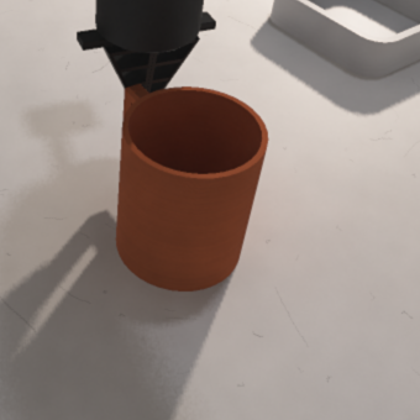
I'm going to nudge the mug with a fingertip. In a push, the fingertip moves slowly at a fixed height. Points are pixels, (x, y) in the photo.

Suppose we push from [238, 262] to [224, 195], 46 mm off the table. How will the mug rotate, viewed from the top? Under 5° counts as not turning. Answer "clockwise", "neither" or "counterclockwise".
counterclockwise

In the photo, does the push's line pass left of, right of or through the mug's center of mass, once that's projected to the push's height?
Right of it

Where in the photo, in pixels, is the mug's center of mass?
[179, 191]

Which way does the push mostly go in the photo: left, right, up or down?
up
